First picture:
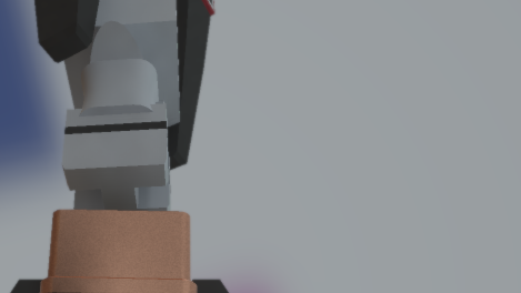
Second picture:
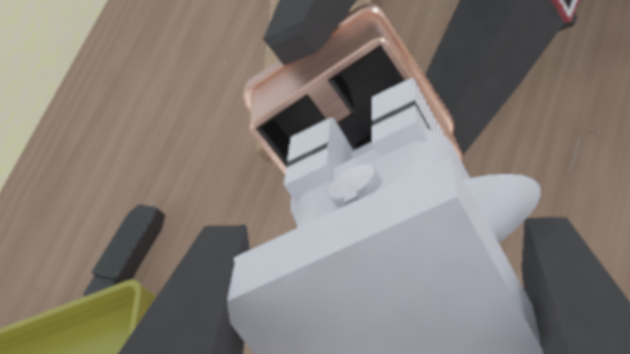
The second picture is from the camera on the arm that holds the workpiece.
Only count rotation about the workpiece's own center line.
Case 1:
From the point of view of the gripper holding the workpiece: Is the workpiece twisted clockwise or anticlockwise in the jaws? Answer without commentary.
Anticlockwise
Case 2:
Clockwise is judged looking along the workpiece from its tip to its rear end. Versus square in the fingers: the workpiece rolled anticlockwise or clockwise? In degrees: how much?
26.4° clockwise
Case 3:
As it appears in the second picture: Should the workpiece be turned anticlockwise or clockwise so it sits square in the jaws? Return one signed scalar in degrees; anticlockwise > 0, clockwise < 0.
-26.4
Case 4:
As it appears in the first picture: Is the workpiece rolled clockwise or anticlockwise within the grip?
Clockwise
